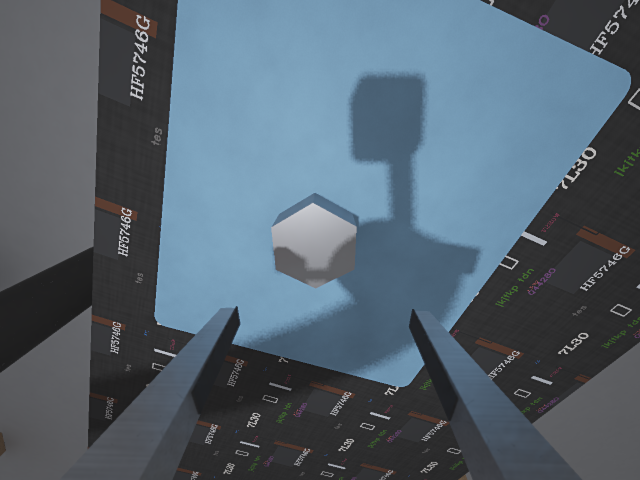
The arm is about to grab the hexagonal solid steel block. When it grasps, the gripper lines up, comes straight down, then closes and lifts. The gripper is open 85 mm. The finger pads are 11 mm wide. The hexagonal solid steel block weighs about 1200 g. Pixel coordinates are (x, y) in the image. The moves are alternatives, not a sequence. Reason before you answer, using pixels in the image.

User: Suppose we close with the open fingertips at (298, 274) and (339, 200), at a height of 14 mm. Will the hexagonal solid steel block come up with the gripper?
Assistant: Way in: clear.
The fingers overlap it by 22 mm from their tips.
Width at the pads: 69 mm
Once gripped, the pads press on it head-on.
Weight: about 1200 g
Center of mass: (315, 240), 2 mm horizontally from the middle of where it's gripped
The pads can hold that.
Answer: Yes

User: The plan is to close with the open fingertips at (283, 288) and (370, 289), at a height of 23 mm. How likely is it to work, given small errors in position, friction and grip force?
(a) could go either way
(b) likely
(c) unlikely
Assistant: Way in: clear.
Between the pads: nothing. They close 4 mm to the side of it.
Answer: c

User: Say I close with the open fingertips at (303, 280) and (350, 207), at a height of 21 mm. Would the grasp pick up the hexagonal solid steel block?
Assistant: Way in: clear.
The fingers overlap it by 15 mm from their tips.
Width at the pads: 69 mm
Once gripped, the pads press on it head-on.
Weight: about 1200 g
Center of mass: (315, 240), 10 mm horizontally from the middle of where it's gripped
The pads can hold that.
Answer: Yes

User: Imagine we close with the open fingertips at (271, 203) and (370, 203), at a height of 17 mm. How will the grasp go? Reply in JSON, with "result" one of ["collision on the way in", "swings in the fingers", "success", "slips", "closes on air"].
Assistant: Way in: clear.
The fingers overlap it by 19 mm from their tips.
They meet a corner or a slope.
That's too steep for friction to hold.
Answer: {"result": "slips"}

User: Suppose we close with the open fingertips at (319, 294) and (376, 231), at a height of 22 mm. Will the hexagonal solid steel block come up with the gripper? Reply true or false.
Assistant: Way in: clear.
The fingers overlap it by 15 mm from their tips.
They meet a corner or a slope.
That's too steep for friction to hold.
Answer: false

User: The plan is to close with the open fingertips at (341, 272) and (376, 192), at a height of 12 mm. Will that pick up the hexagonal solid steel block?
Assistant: Way in: clear.
The fingers overlap it by 24 mm from their tips.
They meet a corner or a slope.
That's too steep for friction to hold.
Answer: No
